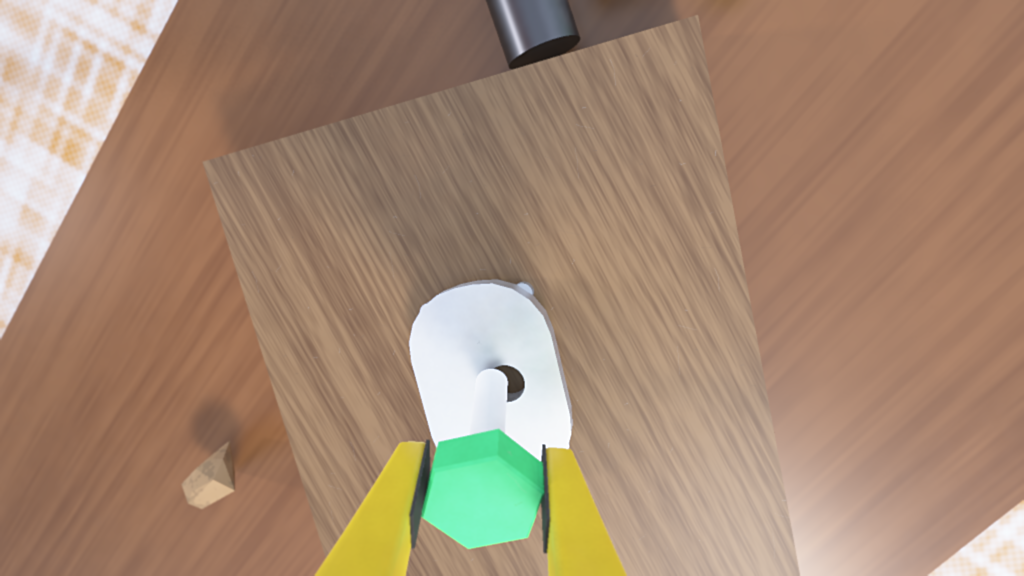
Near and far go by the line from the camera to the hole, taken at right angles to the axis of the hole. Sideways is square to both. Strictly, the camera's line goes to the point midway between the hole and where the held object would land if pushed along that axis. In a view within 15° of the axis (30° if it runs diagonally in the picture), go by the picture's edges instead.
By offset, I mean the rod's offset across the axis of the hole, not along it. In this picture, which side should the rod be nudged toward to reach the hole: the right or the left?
It should be nudged toward the right.
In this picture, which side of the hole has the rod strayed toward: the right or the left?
It has strayed toward the left.
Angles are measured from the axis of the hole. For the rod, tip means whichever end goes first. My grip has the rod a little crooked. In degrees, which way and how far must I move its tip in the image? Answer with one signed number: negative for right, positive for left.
-15°
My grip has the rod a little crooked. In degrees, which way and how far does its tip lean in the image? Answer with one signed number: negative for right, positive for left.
15°
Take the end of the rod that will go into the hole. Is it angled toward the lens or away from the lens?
Toward the lens
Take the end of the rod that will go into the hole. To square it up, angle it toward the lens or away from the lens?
Away from the lens
